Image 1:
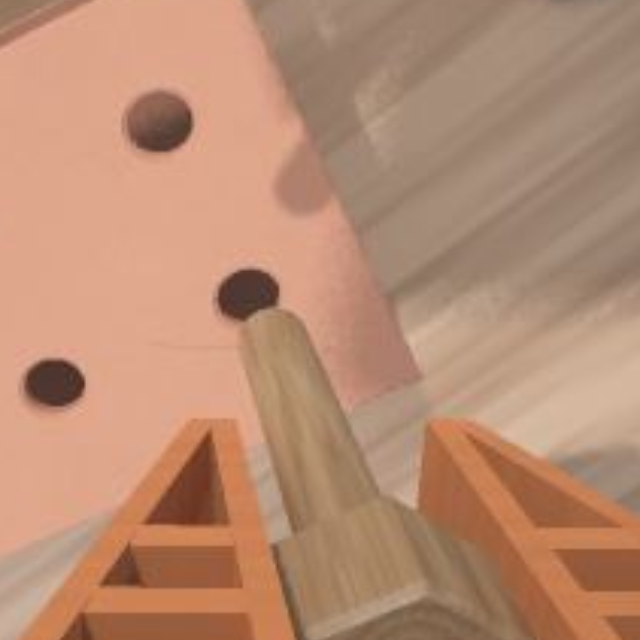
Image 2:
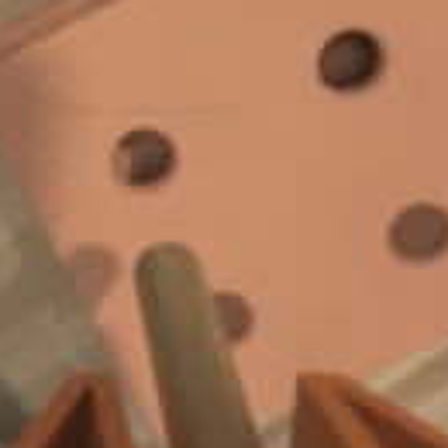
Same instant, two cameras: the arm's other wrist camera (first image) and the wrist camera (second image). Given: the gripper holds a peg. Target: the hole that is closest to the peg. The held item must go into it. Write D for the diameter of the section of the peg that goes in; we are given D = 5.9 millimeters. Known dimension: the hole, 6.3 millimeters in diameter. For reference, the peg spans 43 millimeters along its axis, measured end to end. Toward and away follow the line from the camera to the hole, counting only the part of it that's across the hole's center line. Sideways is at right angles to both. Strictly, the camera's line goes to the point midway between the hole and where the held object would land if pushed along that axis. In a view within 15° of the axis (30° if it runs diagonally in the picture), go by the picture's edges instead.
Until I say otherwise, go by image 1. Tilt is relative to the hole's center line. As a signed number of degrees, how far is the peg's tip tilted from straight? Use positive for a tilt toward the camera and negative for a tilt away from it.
-2.1°

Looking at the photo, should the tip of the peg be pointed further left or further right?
It should be pointed further right.

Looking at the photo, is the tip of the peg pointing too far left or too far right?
It's pointing too far left.

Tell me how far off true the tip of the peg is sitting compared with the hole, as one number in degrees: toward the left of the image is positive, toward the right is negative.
1.7°

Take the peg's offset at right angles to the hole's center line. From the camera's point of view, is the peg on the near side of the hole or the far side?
The near side.
